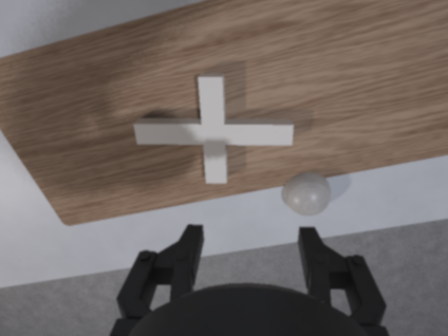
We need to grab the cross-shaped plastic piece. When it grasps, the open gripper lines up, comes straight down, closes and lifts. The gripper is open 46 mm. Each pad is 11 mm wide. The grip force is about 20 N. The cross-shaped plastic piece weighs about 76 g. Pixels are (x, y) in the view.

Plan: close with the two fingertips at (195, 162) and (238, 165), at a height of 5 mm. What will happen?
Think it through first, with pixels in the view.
Way in: clear.
The fingers overlap it by 10 mm from their tips.
Width at the pads: 22 mm
Once gripped, the pads press on it about 5° from head-on.
Weight: about 76 g
Center of mass: (214, 131), 39 mm horizontally from the middle of where it's gripped
The pads can hold that.
Answer: It's held firmly, and lifts cleanly.
